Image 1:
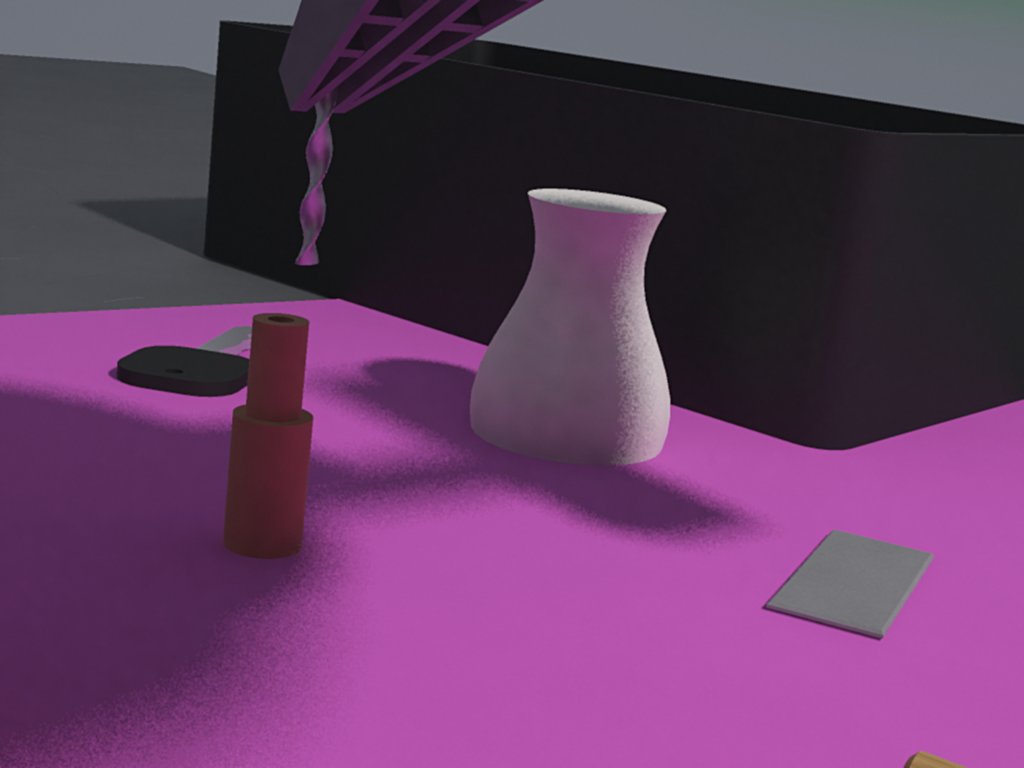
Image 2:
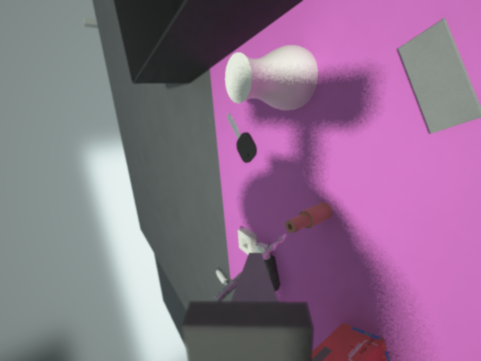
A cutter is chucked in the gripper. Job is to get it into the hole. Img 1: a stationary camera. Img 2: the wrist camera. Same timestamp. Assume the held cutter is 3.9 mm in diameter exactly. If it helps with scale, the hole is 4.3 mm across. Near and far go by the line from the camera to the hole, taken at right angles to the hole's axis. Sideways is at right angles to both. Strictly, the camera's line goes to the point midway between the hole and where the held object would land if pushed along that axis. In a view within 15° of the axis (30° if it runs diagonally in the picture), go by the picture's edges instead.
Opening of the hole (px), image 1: (281, 319)
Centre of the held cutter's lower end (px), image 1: (306, 262)
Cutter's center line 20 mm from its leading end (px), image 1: (320, 140)
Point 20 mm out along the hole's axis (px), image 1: (291, 195)
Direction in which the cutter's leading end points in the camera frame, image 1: [-0.16, 0.88, 0.45]
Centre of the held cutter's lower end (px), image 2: (285, 236)
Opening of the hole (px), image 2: (289, 226)
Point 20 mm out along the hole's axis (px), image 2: (267, 237)
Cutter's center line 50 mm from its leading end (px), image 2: (229, 287)
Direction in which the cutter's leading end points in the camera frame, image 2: [0.68, -0.36, 0.64]
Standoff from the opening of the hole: 11 mm
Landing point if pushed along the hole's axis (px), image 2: (296, 230)
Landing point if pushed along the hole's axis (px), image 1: (301, 328)

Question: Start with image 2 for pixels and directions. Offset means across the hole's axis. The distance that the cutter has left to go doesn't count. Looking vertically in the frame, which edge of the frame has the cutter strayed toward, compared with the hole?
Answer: The bottom edge

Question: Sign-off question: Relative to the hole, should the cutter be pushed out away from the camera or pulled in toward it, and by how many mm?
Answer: Out away from the camera, 5 mm

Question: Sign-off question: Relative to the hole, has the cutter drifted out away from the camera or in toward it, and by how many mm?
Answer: In toward the camera, 5 mm

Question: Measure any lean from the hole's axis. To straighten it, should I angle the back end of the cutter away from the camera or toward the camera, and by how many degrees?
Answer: Away from the camera, 5 degrees

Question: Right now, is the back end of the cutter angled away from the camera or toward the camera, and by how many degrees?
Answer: Toward the camera, 5 degrees

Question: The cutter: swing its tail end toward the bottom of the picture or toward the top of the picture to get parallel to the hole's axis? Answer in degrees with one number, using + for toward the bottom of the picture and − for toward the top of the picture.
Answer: -12

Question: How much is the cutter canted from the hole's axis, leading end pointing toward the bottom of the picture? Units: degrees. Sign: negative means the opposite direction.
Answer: -12

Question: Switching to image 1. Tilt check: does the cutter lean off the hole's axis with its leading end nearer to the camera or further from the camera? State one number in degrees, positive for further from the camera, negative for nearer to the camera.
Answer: 13

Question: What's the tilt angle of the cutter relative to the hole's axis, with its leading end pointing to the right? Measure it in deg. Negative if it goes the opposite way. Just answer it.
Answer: -1
